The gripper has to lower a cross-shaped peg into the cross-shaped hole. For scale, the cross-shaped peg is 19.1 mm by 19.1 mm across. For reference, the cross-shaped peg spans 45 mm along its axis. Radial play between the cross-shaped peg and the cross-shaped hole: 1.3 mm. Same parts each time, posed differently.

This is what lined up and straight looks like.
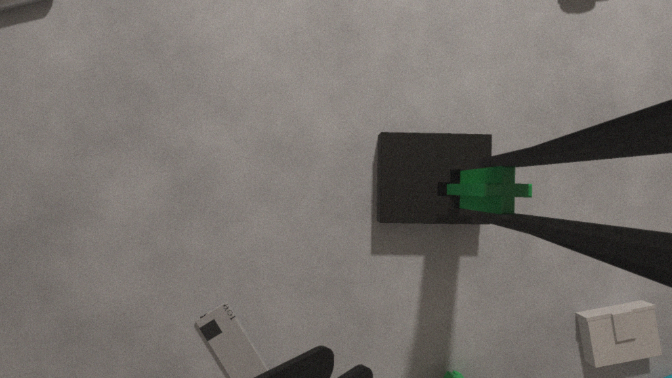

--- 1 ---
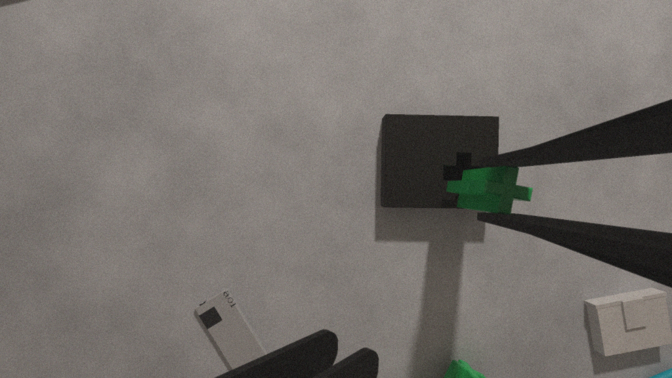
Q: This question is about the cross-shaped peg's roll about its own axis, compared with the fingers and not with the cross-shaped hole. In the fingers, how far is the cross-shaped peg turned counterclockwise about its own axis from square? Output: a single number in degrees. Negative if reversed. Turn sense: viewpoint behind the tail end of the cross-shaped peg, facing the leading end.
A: -9
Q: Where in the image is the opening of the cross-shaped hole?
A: (463, 173)

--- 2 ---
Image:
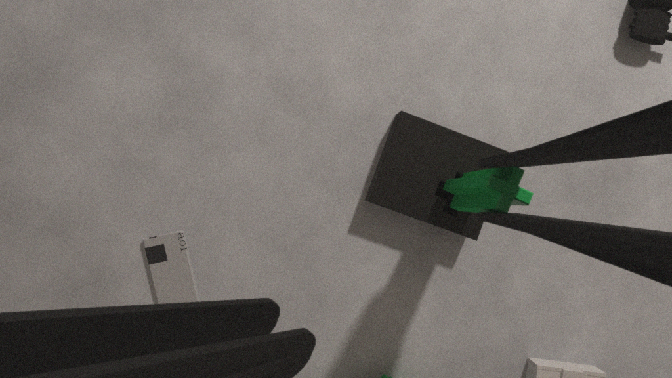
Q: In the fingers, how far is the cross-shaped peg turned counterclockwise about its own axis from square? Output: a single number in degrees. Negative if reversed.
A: -23
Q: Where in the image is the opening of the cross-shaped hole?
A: (456, 194)

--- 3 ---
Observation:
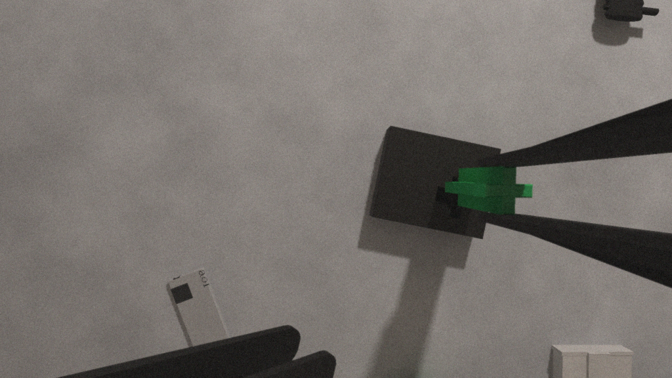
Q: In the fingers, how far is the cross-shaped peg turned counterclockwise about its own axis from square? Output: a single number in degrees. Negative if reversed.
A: 0
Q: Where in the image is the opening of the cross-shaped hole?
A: (456, 197)

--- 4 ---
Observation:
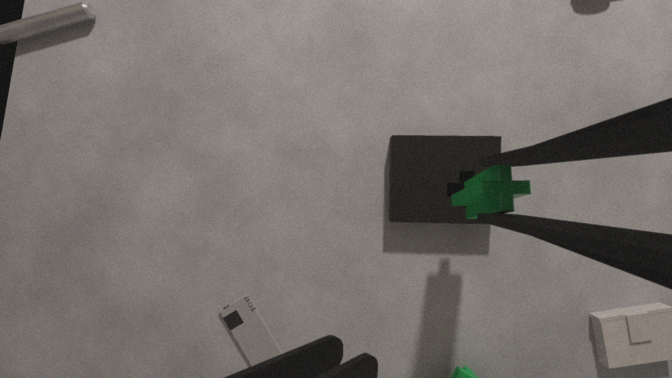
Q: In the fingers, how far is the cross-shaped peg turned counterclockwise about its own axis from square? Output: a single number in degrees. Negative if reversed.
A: 1
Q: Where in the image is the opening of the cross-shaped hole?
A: (466, 189)

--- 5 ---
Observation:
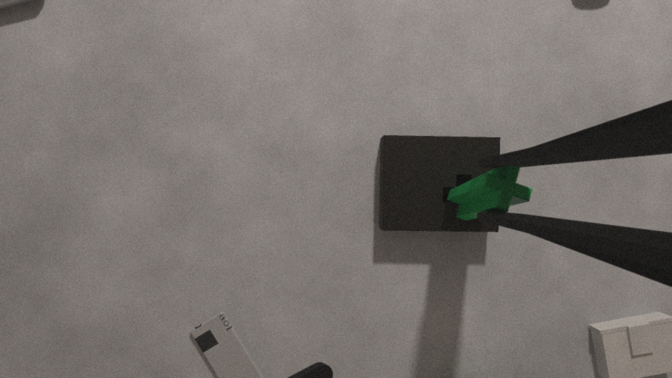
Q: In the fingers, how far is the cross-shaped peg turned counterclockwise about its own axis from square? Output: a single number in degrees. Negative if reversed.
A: -19
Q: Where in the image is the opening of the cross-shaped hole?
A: (463, 195)

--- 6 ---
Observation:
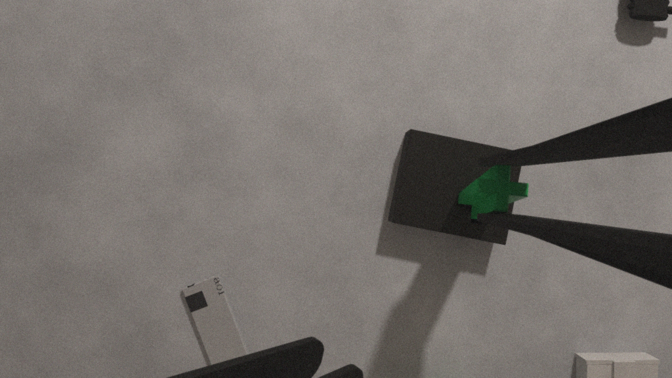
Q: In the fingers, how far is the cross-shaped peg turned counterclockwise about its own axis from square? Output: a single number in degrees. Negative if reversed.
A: -5
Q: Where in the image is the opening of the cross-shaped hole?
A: (478, 202)

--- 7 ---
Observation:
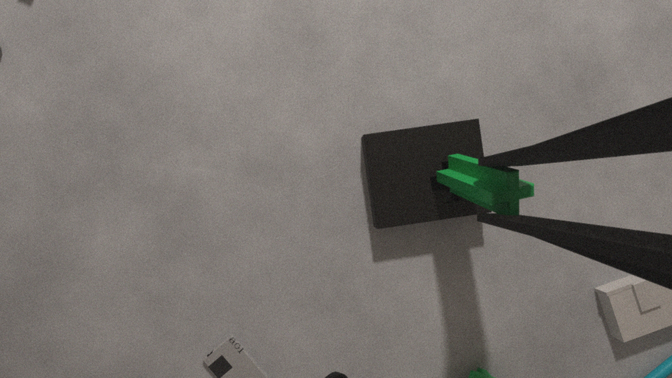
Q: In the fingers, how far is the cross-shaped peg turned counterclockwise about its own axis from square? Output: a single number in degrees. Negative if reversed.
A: 12
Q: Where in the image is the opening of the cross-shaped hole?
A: (451, 181)
